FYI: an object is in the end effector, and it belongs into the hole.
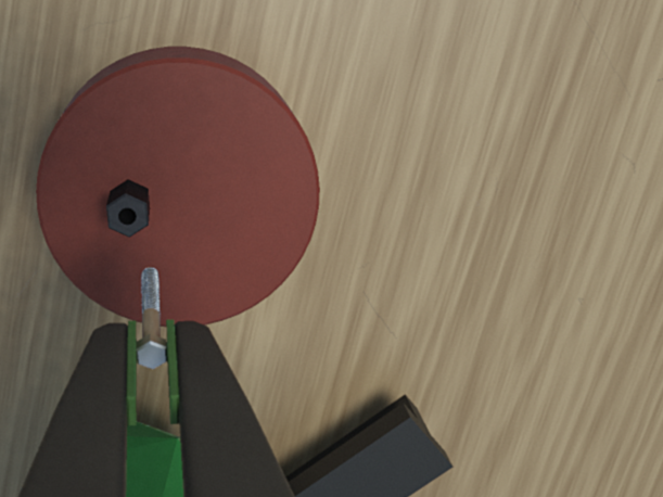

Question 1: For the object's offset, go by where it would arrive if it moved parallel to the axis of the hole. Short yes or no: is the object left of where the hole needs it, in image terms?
No

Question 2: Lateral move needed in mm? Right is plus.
-6 mm

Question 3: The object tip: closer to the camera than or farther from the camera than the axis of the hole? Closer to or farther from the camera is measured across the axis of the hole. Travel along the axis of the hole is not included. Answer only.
farther

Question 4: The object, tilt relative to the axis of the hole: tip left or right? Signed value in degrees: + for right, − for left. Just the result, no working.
-3.2

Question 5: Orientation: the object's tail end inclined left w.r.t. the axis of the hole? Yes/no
no

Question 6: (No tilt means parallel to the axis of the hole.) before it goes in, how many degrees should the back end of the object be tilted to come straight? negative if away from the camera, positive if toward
+9.3°

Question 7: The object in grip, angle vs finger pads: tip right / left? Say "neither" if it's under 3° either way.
neither
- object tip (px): [150, 274]
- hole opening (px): [127, 216]
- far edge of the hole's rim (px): [126, 224]
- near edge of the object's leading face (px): [151, 267]
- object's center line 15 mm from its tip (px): [151, 325]
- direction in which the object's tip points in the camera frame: [-0.03, -0.42, 0.91]
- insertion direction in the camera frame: [0.01, -0.27, 0.96]
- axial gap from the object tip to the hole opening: 25 mm
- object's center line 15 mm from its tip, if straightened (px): [147, 312]
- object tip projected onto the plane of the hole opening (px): [153, 225]
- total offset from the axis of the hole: 6 mm
